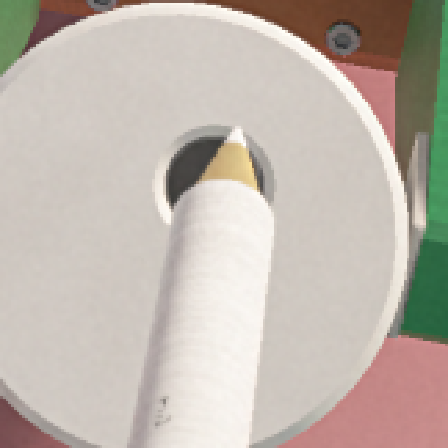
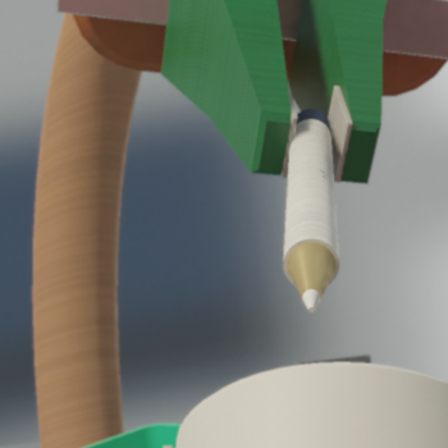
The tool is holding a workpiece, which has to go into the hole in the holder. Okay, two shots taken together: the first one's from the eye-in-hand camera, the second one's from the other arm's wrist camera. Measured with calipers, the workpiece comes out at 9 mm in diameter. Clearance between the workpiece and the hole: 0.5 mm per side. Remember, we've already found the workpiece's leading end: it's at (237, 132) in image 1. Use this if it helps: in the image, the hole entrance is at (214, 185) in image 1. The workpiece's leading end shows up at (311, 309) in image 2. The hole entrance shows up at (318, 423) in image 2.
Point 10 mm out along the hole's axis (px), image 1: (214, 185)
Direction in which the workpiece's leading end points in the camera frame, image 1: [0.13, -0.49, 0.86]
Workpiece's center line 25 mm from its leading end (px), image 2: (311, 245)
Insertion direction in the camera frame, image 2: [-0.01, 0.79, -0.61]
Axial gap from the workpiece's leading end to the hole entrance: 1.6 cm
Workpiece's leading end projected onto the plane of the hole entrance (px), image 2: (310, 405)
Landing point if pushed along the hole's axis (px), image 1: (235, 135)

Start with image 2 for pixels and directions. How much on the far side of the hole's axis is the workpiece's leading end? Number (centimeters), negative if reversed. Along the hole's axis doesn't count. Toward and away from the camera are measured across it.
-0.5

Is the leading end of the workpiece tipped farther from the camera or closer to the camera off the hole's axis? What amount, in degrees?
30.5° closer

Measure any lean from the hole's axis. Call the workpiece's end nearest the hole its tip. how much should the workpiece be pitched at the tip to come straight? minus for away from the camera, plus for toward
-30.5°

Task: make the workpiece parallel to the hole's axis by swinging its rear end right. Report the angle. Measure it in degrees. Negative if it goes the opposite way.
0.6
